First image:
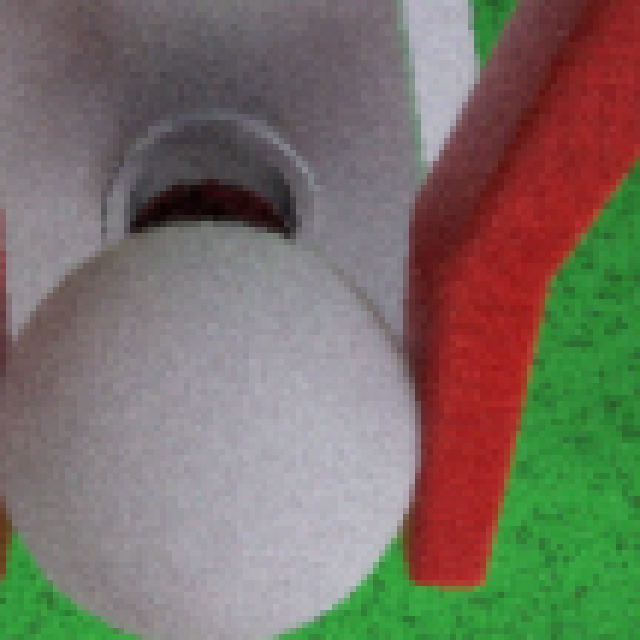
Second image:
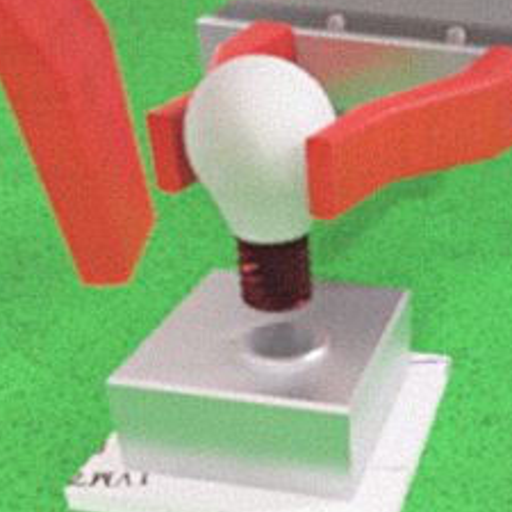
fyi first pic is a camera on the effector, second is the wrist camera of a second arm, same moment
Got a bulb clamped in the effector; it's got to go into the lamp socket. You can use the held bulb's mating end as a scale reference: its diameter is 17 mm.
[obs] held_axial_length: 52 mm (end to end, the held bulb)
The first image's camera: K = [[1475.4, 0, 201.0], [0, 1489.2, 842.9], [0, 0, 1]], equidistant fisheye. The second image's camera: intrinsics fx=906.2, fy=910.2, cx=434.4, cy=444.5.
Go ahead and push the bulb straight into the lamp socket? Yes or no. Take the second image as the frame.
Yes. It's lined up and straight, so slide it straight in.
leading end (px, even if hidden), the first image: [209, 259]
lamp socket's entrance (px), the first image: [211, 223]
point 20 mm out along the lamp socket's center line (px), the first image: [212, 297]
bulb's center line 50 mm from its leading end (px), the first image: [204, 531]
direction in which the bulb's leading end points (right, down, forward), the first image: [0.01, -0.69, 0.73]
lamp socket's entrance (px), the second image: [281, 339]
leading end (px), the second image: [277, 298]
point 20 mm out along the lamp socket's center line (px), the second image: [275, 260]
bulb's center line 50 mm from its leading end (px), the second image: [256, 67]
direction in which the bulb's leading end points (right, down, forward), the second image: [-0.01, 0.82, 0.57]
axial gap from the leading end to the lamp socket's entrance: 10.6 mm
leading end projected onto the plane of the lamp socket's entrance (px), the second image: [281, 339]
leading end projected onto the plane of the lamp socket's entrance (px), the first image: [209, 223]
